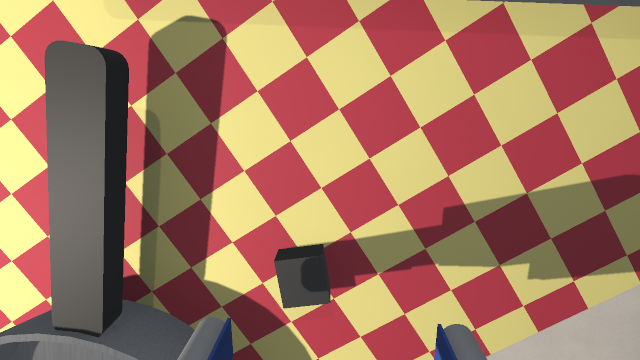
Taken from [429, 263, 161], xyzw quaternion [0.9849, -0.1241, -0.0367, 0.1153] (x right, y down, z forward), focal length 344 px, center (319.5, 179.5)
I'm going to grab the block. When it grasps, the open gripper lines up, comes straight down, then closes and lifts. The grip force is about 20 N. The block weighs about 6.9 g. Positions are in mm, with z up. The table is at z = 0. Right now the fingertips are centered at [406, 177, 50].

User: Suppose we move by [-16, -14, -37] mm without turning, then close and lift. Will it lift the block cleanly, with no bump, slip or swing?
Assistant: No.

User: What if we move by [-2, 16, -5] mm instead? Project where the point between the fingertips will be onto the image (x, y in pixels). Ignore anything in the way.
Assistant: [316, 295]

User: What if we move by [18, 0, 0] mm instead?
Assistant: [380, 330]
